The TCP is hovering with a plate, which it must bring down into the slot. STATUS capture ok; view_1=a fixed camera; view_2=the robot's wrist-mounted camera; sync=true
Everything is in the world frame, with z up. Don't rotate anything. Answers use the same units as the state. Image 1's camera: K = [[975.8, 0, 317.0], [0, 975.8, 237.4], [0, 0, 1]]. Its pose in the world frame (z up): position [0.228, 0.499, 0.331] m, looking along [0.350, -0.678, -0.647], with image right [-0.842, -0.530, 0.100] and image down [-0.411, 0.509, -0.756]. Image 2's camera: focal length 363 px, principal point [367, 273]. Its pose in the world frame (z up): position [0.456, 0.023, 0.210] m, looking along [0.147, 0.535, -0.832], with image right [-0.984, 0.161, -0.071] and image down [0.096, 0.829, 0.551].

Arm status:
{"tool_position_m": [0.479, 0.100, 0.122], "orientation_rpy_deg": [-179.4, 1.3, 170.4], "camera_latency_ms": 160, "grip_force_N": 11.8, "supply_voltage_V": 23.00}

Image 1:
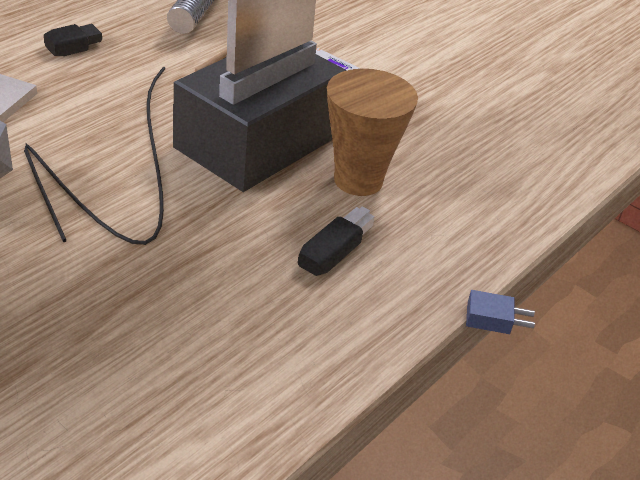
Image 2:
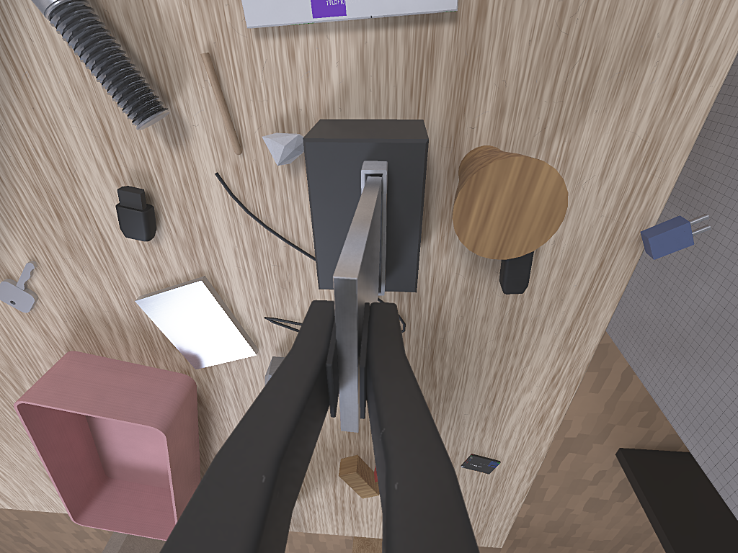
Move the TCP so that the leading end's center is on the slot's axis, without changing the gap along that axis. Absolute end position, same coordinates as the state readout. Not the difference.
[0.479, 0.100, 0.122]
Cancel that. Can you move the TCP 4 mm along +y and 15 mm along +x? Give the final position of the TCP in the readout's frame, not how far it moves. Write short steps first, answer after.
Now at [0.479, 0.100, 0.122]
Move by [0.015, 0.004, 0.000]
x: 0.479 + 0.015 = 0.494
y: 0.100 + 0.004 = 0.104
z: 0.122 + 0.000 = 0.122
Answer: [0.494, 0.104, 0.122]
